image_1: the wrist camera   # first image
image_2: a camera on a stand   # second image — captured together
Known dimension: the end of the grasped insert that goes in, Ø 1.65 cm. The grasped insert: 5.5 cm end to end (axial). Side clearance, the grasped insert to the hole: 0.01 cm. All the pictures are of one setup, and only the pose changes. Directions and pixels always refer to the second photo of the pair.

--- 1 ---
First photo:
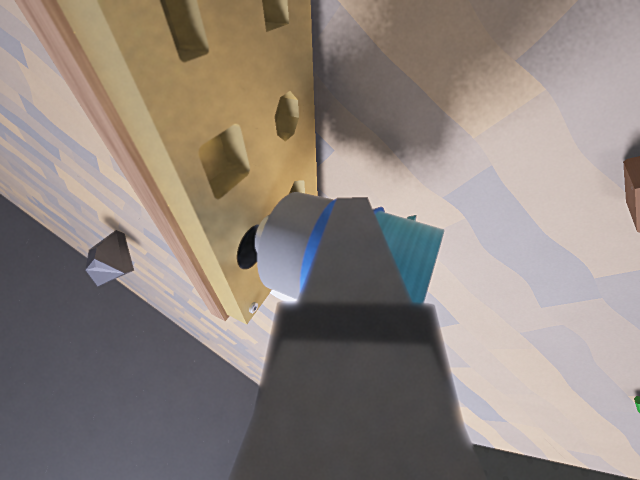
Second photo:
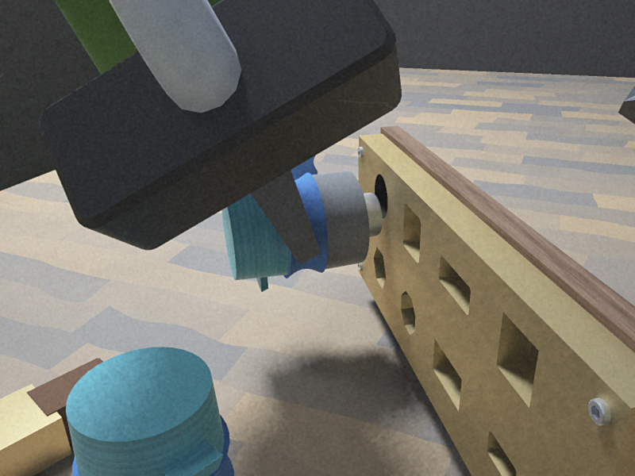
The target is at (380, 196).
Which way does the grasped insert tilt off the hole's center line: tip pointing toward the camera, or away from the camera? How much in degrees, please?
away, 4°
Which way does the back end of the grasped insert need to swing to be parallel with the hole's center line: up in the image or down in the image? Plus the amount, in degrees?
up, 2°
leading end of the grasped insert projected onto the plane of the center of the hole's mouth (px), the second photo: (381, 213)
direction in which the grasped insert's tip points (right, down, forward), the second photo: [0.96, -0.15, 0.23]
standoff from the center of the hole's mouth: 2.8 mm

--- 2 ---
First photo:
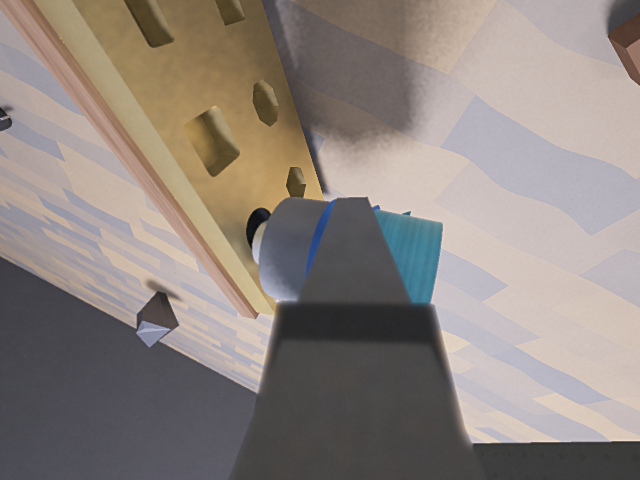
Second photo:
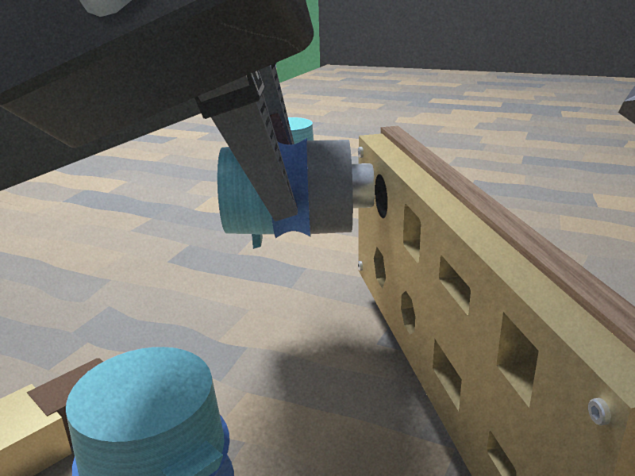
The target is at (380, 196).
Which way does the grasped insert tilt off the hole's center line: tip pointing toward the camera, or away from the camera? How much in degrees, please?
toward, 10°
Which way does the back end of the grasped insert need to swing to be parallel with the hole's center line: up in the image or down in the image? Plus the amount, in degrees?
down, 4°
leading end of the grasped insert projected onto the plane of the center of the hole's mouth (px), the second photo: (379, 184)
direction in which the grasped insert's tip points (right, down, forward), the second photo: [1.00, -0.04, 0.00]
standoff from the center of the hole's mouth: 2.7 mm

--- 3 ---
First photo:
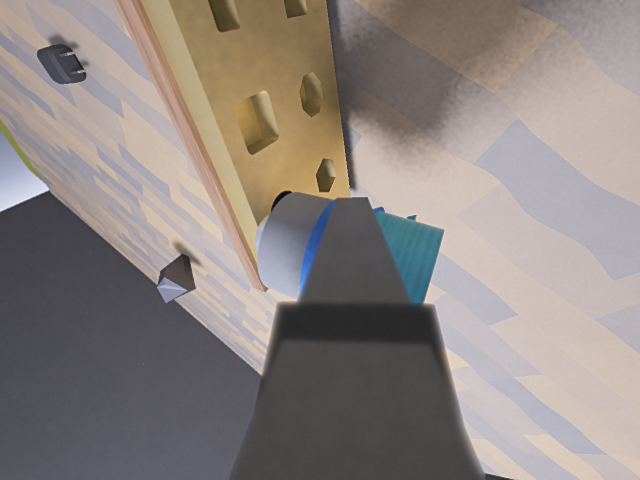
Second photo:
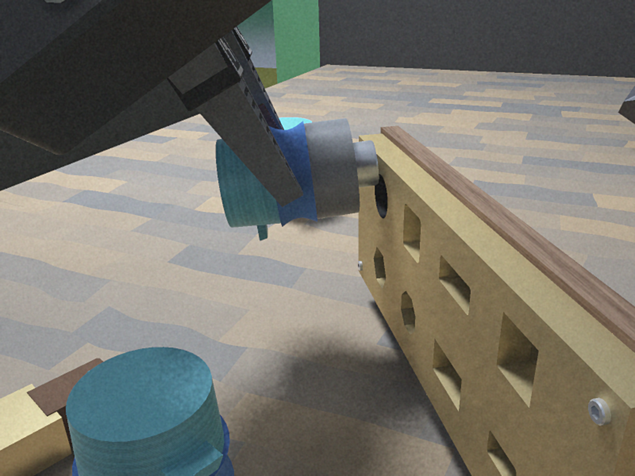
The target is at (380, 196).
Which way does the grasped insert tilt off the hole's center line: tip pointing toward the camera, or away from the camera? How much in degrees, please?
toward, 9°
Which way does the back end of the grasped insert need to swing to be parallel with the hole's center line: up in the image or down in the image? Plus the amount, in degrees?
up, 3°
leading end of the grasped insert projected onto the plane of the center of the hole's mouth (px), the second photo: (380, 162)
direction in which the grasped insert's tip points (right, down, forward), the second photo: [0.99, -0.14, 0.01]
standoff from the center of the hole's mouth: 2.3 mm

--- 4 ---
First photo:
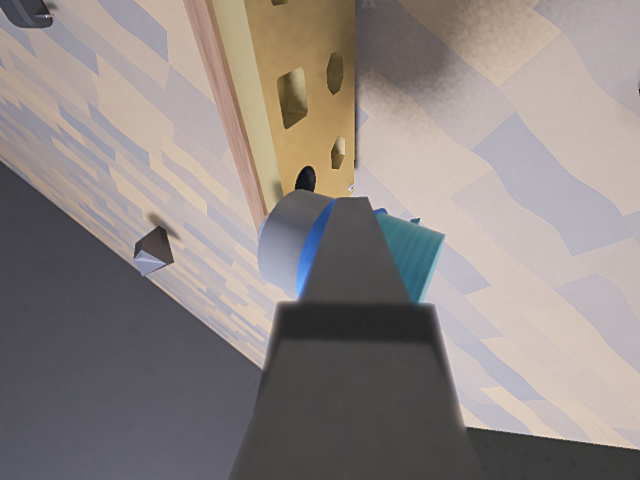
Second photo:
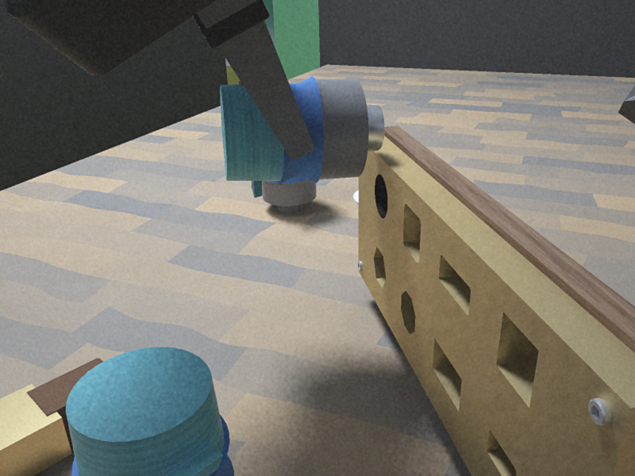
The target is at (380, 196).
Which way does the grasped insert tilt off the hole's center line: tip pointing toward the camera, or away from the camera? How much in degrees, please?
away, 1°
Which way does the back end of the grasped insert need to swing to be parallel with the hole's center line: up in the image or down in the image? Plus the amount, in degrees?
down, 2°
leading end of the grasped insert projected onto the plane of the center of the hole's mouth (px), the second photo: (379, 127)
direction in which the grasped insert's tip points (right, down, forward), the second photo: [0.98, -0.07, 0.18]
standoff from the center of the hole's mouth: 0.5 mm

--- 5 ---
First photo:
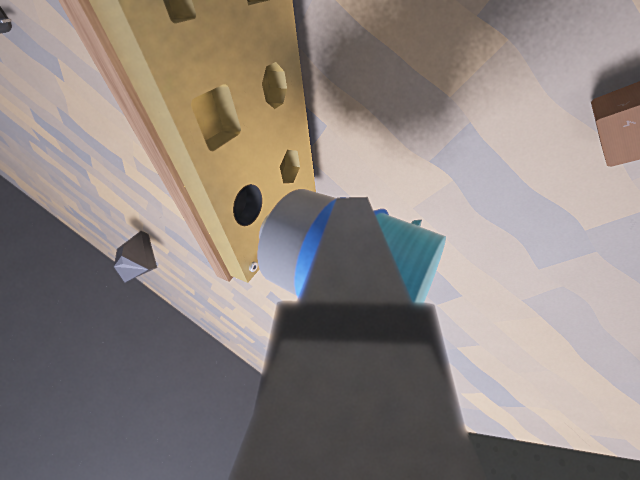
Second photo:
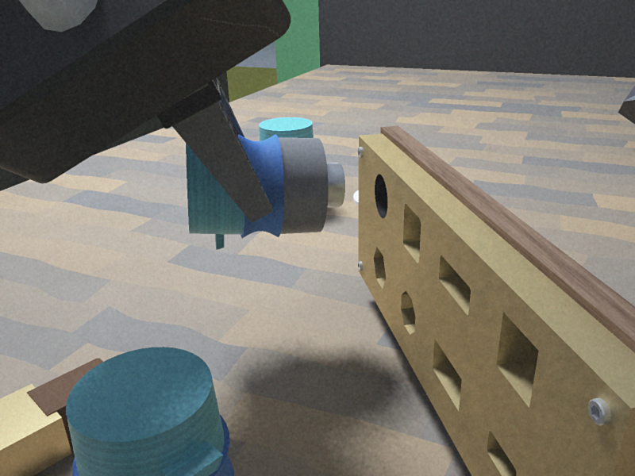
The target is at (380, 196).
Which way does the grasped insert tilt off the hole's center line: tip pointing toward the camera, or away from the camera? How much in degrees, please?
away, 2°
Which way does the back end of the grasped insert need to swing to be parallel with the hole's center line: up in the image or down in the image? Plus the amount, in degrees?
down, 4°
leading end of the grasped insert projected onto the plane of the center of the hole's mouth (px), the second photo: (378, 181)
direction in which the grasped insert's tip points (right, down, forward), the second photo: [0.98, -0.04, 0.21]
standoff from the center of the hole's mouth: 14.9 mm
